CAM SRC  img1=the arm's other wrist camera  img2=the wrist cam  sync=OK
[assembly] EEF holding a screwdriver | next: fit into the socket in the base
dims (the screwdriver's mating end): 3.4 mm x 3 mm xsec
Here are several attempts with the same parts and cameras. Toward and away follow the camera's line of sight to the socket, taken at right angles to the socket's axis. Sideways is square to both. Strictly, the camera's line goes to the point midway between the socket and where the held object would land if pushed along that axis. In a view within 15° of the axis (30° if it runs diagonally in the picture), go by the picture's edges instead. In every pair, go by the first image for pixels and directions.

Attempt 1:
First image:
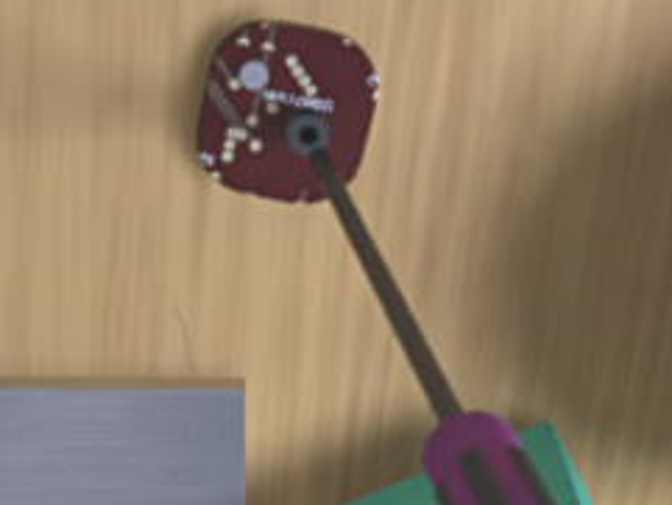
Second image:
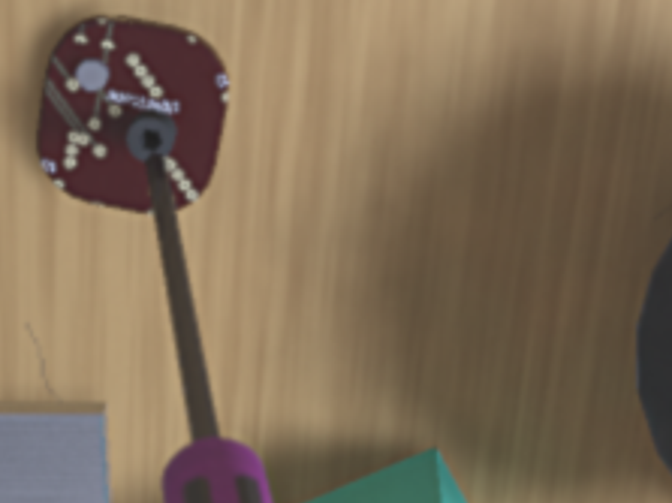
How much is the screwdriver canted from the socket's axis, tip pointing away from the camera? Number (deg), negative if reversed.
-6
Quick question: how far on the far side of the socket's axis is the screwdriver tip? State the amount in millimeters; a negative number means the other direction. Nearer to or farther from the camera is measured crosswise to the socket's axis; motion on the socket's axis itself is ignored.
1.4
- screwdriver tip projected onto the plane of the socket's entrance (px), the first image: [316, 142]
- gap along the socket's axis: 6.2 mm

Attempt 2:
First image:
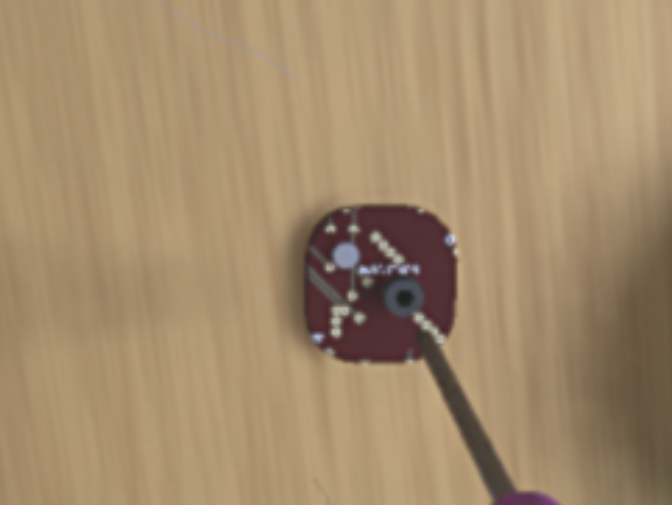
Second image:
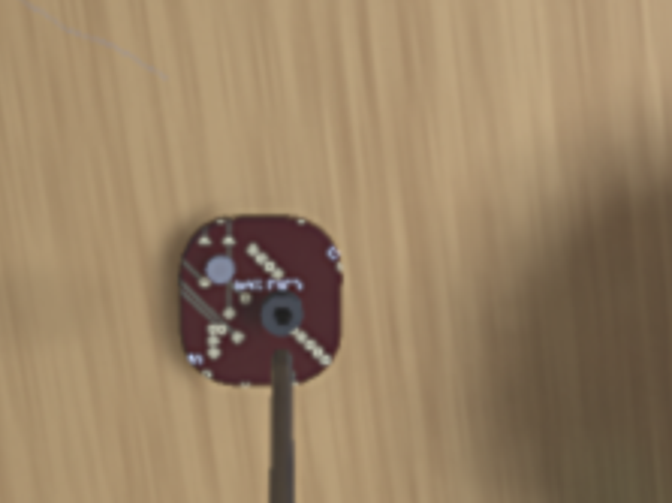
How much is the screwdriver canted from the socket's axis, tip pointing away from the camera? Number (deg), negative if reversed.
0
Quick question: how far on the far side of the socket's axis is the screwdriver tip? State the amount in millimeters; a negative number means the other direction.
0.0
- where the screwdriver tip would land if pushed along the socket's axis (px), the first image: [404, 298]
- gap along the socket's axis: 25.6 mm

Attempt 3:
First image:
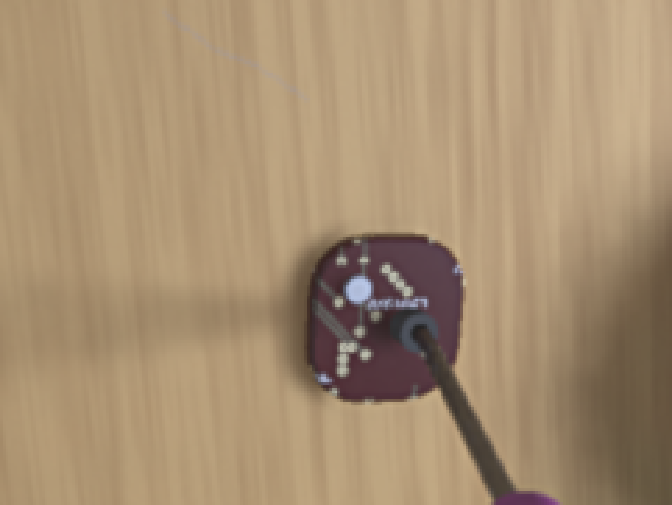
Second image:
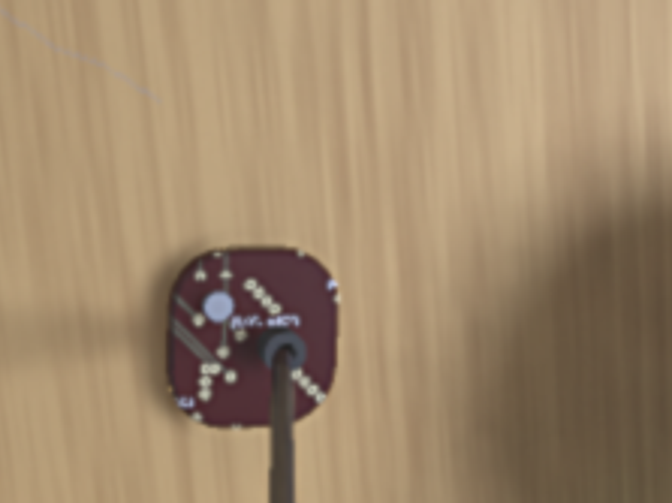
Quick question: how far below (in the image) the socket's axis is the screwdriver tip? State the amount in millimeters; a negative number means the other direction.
-2.1
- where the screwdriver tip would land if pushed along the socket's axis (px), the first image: [404, 322]
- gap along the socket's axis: 8.6 mm

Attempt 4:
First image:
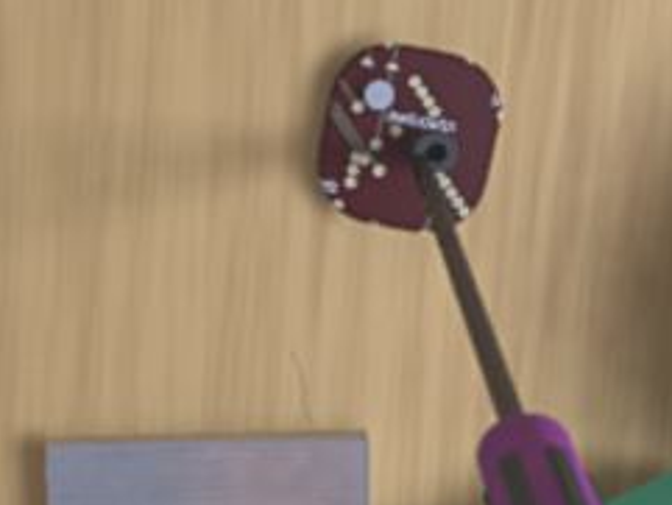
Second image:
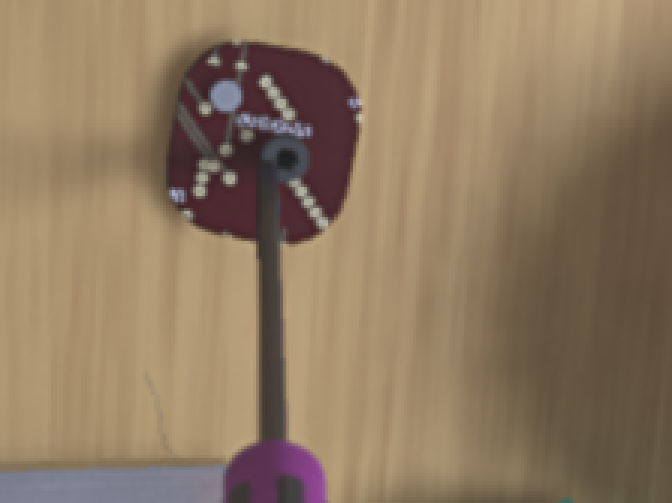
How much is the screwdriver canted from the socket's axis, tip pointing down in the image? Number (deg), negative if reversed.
-16
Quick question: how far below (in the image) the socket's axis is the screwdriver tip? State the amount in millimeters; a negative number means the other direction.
1.1
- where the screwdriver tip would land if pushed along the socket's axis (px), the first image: [418, 159]
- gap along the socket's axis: 1.5 mm

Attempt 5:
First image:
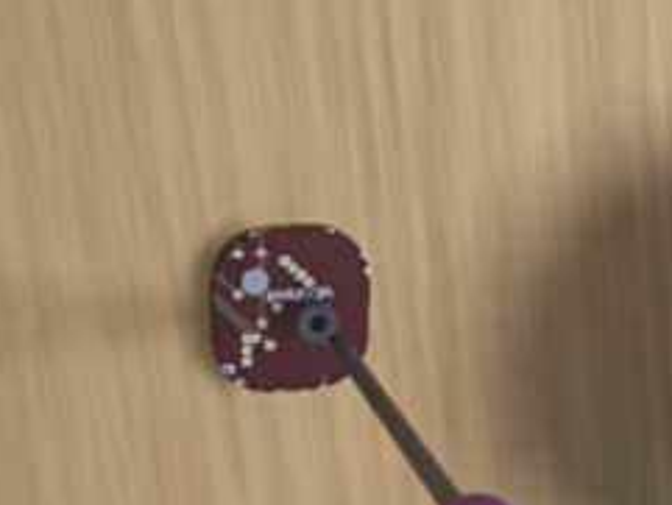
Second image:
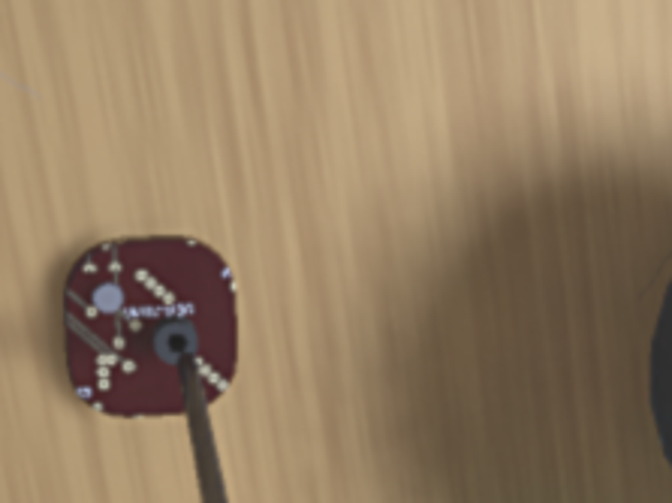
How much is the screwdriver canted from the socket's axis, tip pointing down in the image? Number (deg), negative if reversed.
2
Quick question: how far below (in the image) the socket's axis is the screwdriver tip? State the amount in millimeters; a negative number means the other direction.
-0.3
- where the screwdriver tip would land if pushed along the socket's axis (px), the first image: [323, 321]
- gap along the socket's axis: 10.1 mm
